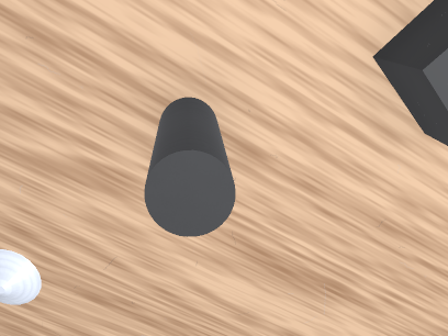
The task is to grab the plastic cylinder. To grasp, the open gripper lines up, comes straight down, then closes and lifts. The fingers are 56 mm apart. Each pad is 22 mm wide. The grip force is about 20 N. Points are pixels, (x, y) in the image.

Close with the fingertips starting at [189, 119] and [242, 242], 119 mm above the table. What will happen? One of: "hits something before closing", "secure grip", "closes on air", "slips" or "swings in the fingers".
closes on air
